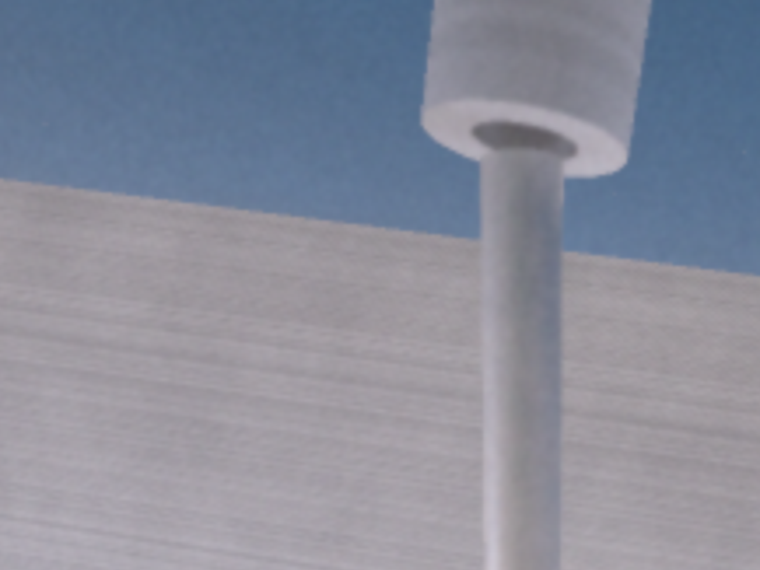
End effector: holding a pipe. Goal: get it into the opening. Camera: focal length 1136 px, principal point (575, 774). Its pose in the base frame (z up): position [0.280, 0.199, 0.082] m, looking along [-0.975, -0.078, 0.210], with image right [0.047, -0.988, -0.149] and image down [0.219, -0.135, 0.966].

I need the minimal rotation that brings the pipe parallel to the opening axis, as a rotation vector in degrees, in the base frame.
[-8, 1, 0]
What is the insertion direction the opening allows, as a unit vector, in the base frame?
[0.00, 0.00, -1.00]
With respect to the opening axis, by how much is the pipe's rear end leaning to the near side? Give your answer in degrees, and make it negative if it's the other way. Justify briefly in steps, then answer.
If it were straight, the pipe would be seen about 74° from end-on
It's seen about 75° from end-on
Its rear end leans 75 - 74 = 1° to the far side, so its leading end points to the near side
Answer: -1
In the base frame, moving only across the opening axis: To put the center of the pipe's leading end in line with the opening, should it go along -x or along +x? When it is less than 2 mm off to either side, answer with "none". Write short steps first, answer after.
Move right ≈ 0.1 mm, along [-0.04, -1.00, 0.00]
Move to the far side ≈ 0.2 mm, along [-1.00, 0.04, 0.00]
x: 0.1 × -0.04 + 0.2 × -1.0 = -0.2 mm
Answer: none
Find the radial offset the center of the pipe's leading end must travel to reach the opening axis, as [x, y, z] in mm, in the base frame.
[-0.3, -0.1, 0.0]
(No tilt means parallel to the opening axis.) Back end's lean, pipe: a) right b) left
a
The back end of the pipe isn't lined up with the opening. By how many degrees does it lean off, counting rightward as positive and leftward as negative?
+8°
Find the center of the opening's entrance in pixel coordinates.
(525, 141)
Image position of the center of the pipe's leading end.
(521, 160)
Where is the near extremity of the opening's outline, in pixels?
(527, 123)
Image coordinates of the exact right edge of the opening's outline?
(578, 152)
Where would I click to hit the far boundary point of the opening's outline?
(523, 158)
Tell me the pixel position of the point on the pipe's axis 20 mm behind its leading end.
(522, 394)
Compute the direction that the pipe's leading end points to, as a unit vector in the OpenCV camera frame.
[0.01, -0.97, -0.24]
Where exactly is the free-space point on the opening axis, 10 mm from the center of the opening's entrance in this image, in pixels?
(509, 260)
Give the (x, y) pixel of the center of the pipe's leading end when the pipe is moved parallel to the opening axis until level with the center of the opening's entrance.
(524, 140)
